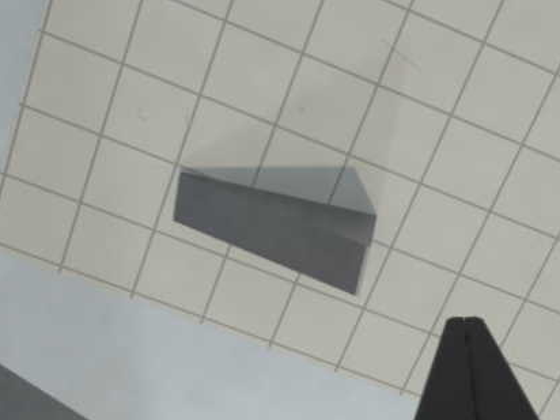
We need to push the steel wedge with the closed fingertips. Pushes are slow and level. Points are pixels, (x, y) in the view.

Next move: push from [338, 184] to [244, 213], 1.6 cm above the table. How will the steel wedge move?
It slides, and turns counterclockwise by about 10° (seen from above).
